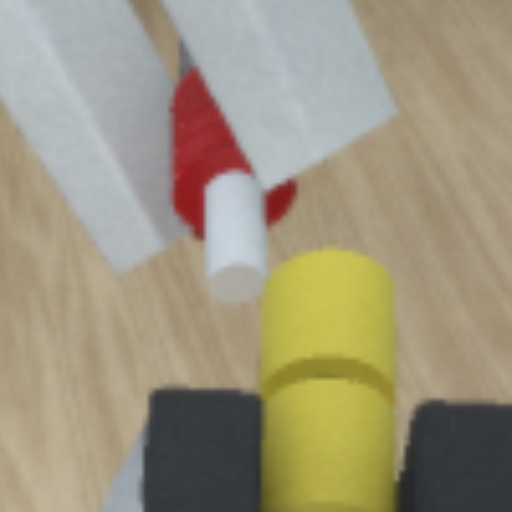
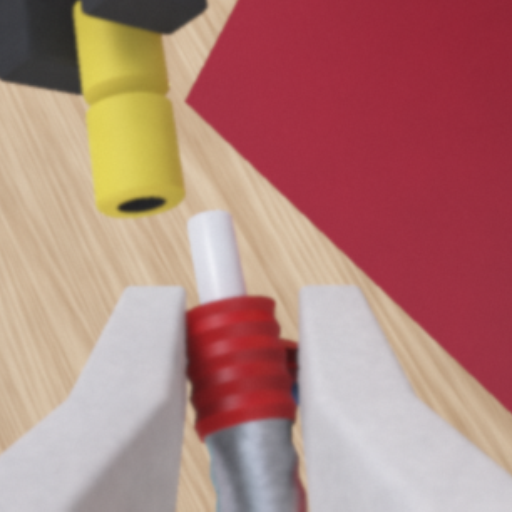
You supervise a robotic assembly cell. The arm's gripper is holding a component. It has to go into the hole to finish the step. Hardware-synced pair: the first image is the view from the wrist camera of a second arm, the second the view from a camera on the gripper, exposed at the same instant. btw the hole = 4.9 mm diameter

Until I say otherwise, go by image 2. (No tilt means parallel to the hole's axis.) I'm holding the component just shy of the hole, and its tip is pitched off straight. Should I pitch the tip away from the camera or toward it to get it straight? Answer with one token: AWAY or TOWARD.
TOWARD
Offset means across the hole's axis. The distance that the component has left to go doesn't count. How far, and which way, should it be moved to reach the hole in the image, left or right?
6 mm left
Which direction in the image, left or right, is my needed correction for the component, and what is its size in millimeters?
Left, 6 mm
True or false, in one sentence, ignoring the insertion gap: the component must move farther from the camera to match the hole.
True, it must move farther from the camera.
